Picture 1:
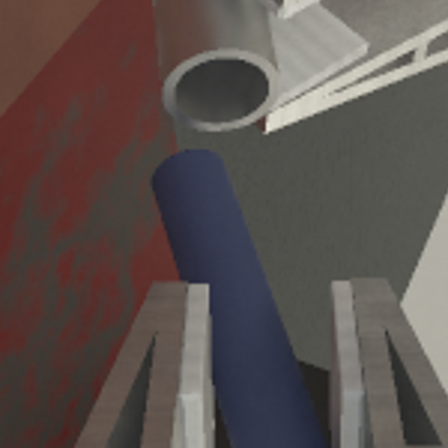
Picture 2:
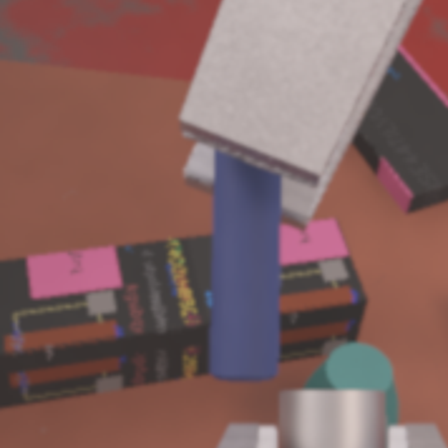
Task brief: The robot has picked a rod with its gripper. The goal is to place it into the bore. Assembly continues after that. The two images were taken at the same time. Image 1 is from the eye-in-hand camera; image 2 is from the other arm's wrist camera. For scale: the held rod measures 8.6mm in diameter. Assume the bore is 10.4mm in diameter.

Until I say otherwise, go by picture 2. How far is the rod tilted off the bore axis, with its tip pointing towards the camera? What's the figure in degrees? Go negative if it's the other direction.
-10
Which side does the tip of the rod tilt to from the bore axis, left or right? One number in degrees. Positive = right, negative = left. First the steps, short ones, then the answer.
Tip at [244, 377]
20 mm back along its center line: [247, 219]
If it were straight, that would be at [246, 221]
The difference has a component of 1.4 px right
At about 7.87 px/mm, that's 1.4 / 7.87 = 0.2 mm
Its tail end leans asin(0.2 / 20) = 1° that way, so its tip points left
Answer: -1
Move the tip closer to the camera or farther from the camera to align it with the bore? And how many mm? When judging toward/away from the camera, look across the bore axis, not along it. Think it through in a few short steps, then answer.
Picture 2: tip at [244, 377], bore at [332, 391]
Picture 1: tip at [186, 170], bore at [221, 91]
Let g be the gap along the axis, d the offset away from picture 2's camera, and s the offset to the right in picture 2
s ≈ -10.9 mm
In picture 2 it looks 1.7 mm out along the axis: 1.0 g - 0.02 d = 1.7
In picture 1 it looks -5.2 mm across the axis (right is positive): -0.99 d + 0.12 s = -5.2
Solving: g = 1.8 mm, d = 3.9 mm
Answer: Closer, 3.9 mm
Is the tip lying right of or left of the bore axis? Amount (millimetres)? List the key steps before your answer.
Tip at [244, 377], bore at [332, 391]
Gap along the axis ≈ 1.8 mm
Pushed straight in, it lands at [243, 392]
Its miss has a component of 88.3 px left
Scale that way ≈ 8.11 px/mm
Offset = 88.3 / 8.11 = 10.9 mm
Answer: Left, 10.9 mm
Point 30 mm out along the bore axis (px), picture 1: [257, 333]
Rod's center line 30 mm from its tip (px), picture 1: [265, 404]
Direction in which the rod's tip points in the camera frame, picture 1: [-0.30, -0.67, 0.68]
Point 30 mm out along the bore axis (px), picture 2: [332, 153]
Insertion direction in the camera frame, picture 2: [0.00, 0.98, -0.19]
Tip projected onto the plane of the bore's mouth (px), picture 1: [185, 158]
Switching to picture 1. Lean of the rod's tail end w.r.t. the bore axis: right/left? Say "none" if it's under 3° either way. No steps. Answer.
Right
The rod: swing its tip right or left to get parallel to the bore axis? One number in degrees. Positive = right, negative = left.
10
